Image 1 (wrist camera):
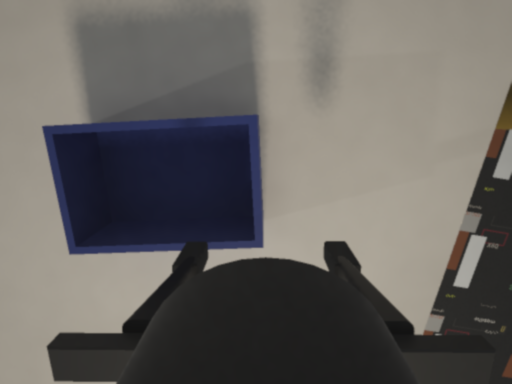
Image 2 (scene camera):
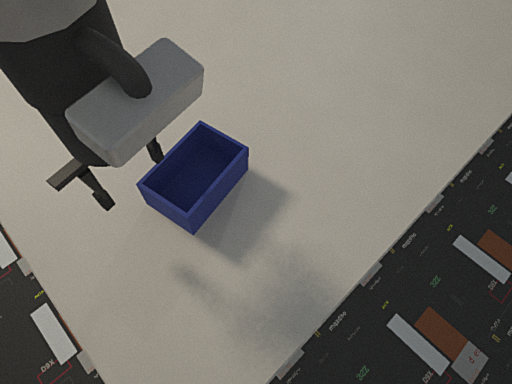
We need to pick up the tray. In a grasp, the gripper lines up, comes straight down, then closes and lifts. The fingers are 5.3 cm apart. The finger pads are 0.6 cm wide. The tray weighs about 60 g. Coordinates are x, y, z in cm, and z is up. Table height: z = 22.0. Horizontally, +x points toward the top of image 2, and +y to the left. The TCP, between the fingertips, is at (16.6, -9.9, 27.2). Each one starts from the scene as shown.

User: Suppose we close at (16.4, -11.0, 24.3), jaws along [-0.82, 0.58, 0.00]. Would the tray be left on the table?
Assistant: No.

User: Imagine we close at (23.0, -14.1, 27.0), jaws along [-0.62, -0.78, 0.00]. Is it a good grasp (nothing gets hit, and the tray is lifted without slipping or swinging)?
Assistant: No.

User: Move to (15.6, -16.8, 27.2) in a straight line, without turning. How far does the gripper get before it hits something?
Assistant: All the way

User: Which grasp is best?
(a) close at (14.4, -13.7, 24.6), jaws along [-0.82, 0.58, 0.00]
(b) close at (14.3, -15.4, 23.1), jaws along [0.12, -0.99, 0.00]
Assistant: (a)

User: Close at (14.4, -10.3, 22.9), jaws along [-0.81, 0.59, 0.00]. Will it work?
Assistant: Yes

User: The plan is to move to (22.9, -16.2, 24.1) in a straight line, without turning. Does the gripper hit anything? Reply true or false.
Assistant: true
